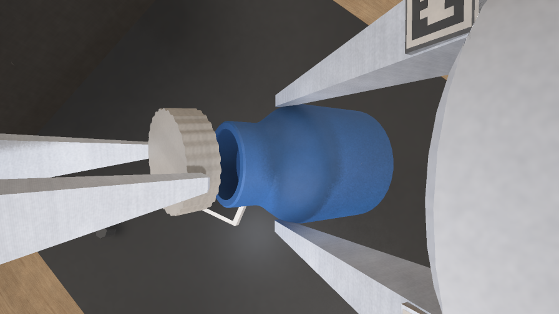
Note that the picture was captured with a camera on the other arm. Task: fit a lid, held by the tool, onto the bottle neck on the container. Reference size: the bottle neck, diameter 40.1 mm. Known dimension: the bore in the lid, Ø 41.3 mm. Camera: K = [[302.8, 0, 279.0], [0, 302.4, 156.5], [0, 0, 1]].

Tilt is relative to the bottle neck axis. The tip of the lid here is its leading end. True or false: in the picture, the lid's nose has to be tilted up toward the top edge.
False
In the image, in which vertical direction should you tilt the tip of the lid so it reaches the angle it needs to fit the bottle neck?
Down
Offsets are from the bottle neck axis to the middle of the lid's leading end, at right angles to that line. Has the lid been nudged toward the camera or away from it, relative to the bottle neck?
Away from it
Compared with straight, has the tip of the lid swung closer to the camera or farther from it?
farther
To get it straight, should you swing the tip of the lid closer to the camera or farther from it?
closer
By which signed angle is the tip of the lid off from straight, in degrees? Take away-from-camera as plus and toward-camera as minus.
+6°
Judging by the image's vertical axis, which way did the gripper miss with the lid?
Up
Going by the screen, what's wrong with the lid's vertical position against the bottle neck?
It's high
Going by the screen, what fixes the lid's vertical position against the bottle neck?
Bring it lower
